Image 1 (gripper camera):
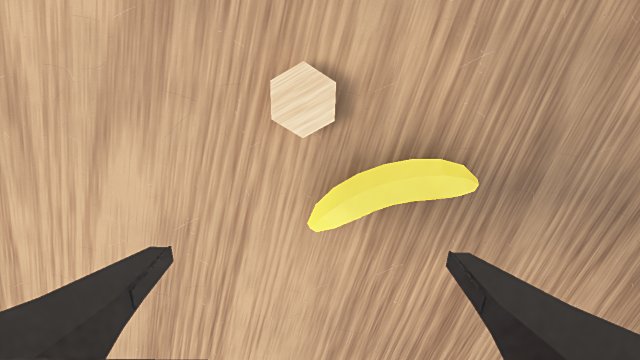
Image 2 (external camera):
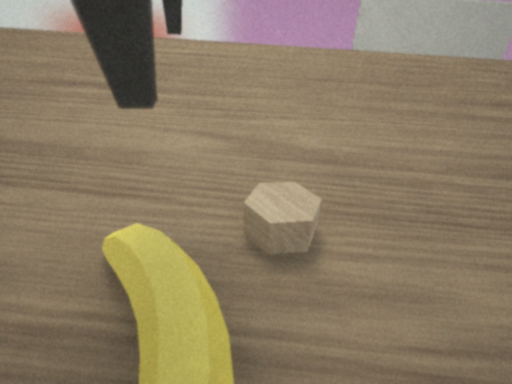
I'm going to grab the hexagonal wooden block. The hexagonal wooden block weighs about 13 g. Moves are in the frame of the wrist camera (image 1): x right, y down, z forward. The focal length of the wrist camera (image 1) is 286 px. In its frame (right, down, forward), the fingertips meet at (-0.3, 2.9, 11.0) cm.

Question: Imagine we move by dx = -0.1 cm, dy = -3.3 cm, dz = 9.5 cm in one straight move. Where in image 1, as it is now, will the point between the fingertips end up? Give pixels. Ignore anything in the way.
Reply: (313, 174)

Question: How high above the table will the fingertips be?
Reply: -1.0 cm

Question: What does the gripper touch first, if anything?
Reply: The banana
